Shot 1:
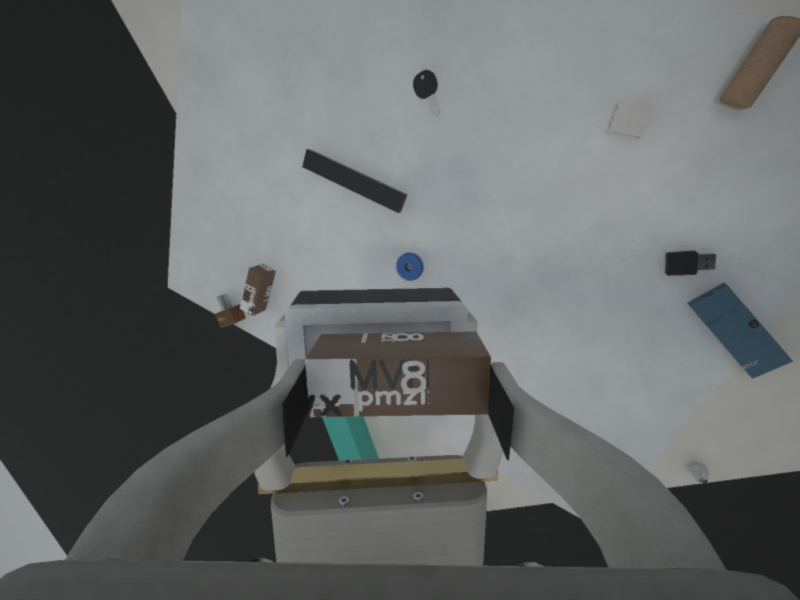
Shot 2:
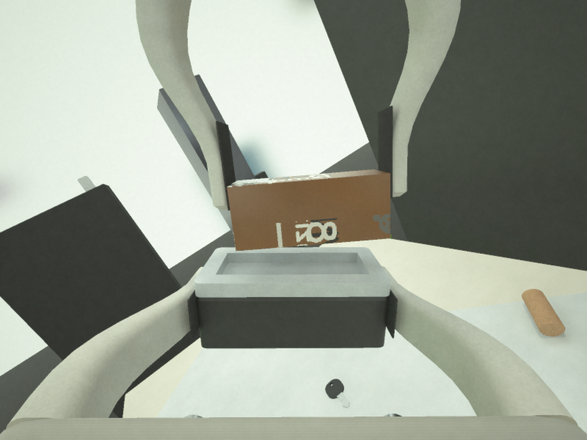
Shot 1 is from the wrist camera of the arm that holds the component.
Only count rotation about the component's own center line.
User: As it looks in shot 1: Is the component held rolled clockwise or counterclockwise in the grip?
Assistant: counterclockwise
